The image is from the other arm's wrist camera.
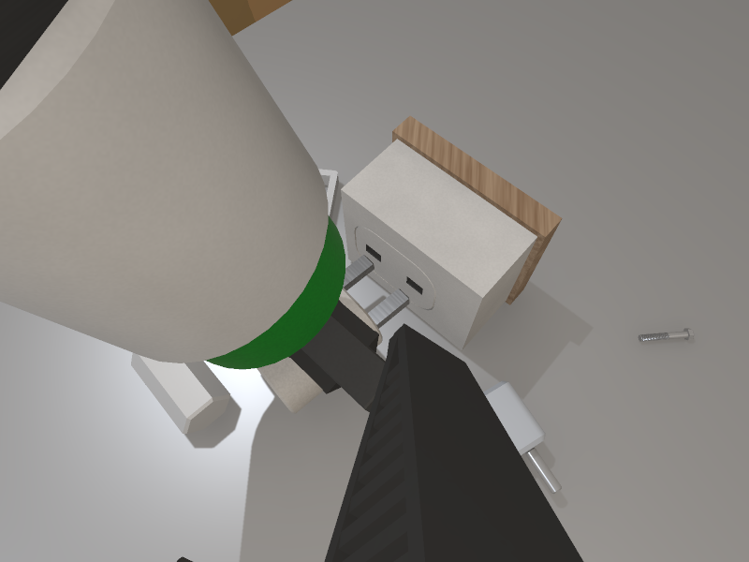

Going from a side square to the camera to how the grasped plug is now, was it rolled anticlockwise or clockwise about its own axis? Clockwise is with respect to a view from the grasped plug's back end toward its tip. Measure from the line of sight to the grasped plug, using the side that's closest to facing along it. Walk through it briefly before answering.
Across its tip, its midline runs from [365, 256] to [410, 300]
Square to the camera, that would run from [365, 250] to [408, 305]
So it's rolled about 28° anticlockwise
=> anticlockwise
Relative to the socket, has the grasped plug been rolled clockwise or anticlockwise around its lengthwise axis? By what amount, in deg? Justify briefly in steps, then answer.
Across its tip, its midline runs from [365, 256] to [410, 300]
Matched to the socket, that would run from [364, 254] to [410, 302]
So it's rolled about 8° anticlockwise
=> anticlockwise, 8°
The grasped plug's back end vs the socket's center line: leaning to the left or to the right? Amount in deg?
left, 7°
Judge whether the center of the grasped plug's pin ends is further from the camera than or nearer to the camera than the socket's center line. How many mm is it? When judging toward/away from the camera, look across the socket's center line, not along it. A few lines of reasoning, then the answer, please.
Tip at [387, 277], socket at [393, 269]
Gap along the axis ≈ 4.2 mm
Pushed straight in, it lands at [393, 270]
Its miss has a component of 1.1 px further from the camera
Scale that way ≈ 0.87 px/mm
Offset = 1.1 / 0.87 = 1.3 mm
=> further, 1.3 mm
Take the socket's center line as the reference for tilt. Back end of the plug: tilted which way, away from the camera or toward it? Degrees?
Away from the camera, 5°
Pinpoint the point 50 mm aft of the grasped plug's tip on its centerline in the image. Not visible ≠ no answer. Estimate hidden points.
[287, 356]
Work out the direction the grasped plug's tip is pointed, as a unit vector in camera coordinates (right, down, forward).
[0.76, -0.60, 0.23]
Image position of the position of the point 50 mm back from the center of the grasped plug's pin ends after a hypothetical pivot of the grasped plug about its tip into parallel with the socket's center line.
[298, 367]
